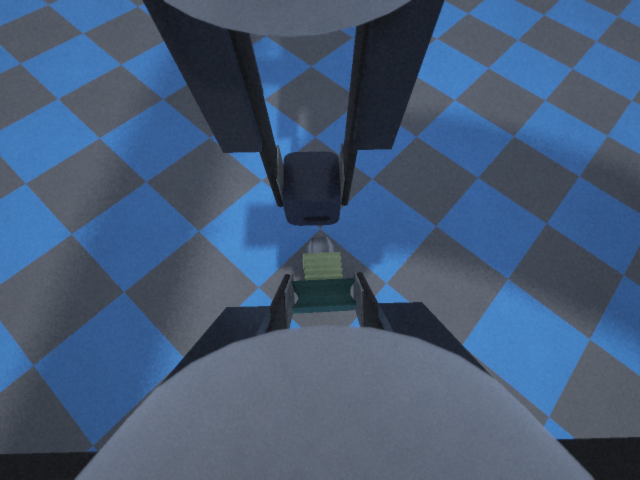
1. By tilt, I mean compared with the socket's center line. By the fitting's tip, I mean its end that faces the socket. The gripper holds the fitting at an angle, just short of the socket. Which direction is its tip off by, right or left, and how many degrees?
Left, 2 degrees
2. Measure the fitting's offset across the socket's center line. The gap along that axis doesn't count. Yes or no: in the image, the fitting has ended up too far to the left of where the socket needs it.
No
